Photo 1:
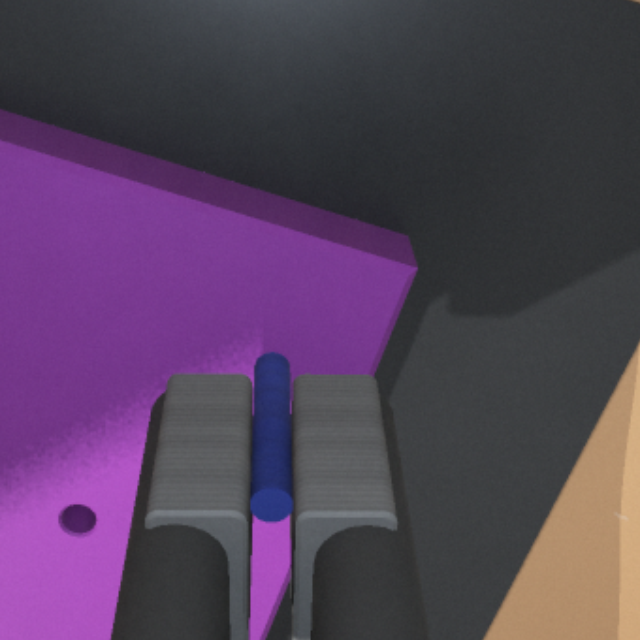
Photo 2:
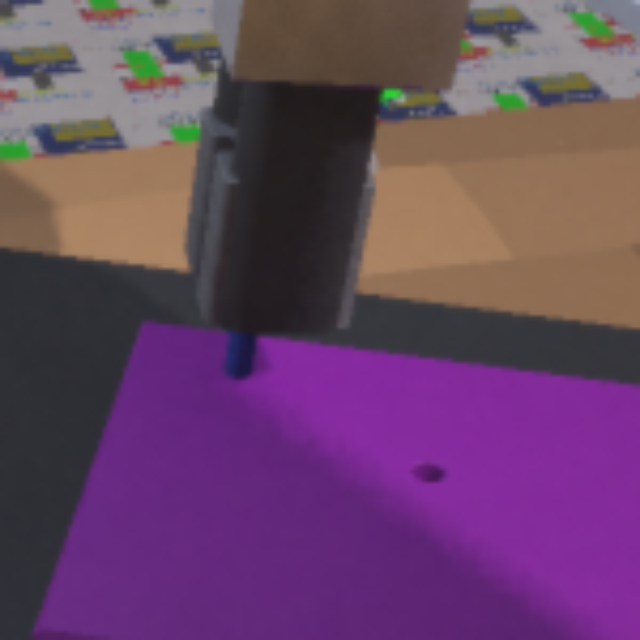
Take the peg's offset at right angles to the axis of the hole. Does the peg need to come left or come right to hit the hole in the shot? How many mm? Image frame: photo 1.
Left, 25 mm
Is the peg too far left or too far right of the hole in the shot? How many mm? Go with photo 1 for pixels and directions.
Right, 25 mm
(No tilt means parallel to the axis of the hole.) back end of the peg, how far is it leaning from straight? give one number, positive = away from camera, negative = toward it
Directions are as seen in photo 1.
+3.5°
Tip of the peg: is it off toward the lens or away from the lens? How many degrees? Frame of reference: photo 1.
Toward the lens, 3.5°
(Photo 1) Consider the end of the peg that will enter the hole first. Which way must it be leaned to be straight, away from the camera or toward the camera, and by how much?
Away from the camera, 3.5°
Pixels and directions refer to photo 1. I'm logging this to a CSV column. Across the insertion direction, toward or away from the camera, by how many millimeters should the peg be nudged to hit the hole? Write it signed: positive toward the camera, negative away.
-33
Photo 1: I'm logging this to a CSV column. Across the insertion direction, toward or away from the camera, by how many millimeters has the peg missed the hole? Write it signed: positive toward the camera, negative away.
33
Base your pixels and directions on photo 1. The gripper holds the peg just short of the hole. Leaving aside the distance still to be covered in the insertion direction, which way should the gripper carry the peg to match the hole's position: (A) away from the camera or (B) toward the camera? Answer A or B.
A
